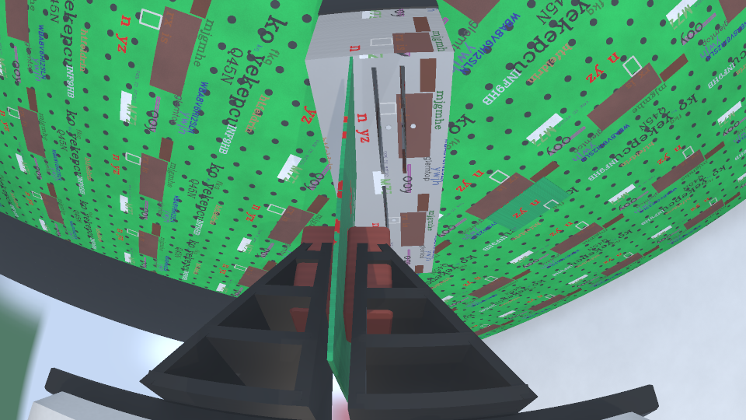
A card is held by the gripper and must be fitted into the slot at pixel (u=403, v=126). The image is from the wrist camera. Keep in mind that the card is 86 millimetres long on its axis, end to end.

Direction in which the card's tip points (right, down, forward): [0.00, -0.80, 0.60]
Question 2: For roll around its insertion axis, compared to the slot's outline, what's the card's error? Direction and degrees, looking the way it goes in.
Clockwise 5°
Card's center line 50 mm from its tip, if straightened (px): (346, 249)
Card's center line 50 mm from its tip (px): (347, 248)
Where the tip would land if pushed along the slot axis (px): (354, 105)
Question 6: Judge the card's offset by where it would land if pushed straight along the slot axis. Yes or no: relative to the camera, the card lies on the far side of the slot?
No
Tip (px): (353, 123)
